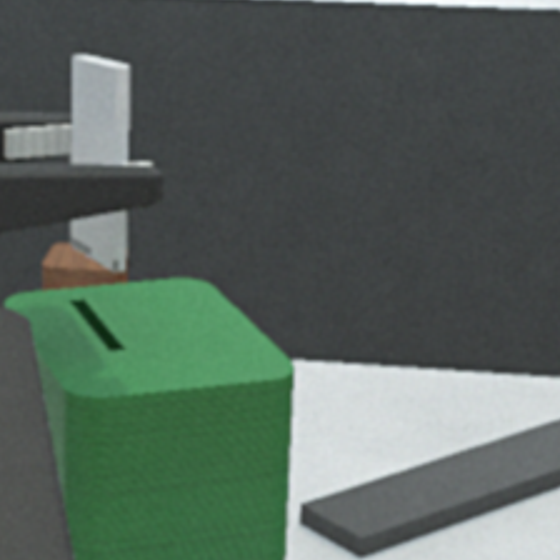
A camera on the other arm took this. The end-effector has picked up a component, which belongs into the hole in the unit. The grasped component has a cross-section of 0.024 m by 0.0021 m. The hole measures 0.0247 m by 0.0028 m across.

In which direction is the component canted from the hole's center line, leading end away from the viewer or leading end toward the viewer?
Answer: Toward

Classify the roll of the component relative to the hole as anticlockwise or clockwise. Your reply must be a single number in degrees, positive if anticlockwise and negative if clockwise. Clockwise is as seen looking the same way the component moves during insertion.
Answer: 1

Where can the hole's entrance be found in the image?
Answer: (96, 324)

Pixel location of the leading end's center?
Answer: (96, 258)

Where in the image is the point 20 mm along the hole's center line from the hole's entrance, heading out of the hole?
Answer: (96, 208)

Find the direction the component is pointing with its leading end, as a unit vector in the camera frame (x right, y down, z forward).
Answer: [-0.01, 0.98, 0.20]

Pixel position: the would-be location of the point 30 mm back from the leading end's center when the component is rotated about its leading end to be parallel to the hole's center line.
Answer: (97, 77)

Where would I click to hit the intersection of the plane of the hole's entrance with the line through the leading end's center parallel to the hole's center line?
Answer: (96, 326)
